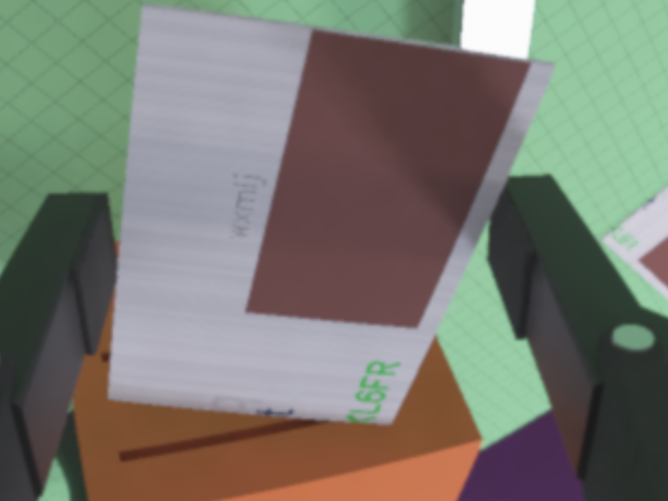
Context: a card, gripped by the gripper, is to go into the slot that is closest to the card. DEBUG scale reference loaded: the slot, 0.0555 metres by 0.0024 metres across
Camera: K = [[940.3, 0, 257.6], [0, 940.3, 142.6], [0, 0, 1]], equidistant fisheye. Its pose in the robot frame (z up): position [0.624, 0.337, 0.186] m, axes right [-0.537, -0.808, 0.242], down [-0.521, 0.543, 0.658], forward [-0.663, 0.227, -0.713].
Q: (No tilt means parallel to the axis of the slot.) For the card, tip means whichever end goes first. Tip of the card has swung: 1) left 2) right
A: 1

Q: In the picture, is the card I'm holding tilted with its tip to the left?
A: Yes

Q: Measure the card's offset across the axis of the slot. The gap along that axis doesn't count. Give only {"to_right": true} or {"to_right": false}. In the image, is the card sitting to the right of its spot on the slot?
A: {"to_right": false}

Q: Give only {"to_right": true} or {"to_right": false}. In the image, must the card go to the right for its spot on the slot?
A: {"to_right": true}

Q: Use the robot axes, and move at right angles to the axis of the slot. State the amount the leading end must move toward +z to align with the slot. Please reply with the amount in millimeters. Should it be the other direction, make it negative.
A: +1

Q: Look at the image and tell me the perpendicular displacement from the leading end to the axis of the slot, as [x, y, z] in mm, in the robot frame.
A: [-1.0, -1.5, 0.8]

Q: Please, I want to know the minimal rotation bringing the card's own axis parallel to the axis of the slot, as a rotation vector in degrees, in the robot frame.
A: [0, 0, 8]

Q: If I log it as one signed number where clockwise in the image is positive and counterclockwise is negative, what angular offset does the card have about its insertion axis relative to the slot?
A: 14.3°

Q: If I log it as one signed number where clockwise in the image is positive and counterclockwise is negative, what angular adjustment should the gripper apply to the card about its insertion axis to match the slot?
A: -14.3°

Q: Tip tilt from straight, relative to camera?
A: 2.1° toward the camera.

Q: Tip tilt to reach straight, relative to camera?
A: 2.1° away from the camera.
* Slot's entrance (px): (260, 431)
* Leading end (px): (251, 412)
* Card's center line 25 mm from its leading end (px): (274, 332)
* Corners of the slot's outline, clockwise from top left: (118, 451), (393, 397), (397, 407), (120, 462)
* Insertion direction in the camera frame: [-0.03, 0.74, 0.67]
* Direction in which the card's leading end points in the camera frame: [-0.16, 0.75, 0.64]
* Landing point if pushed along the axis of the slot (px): (250, 429)
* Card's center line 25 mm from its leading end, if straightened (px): (255, 335)
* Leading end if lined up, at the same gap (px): (261, 414)
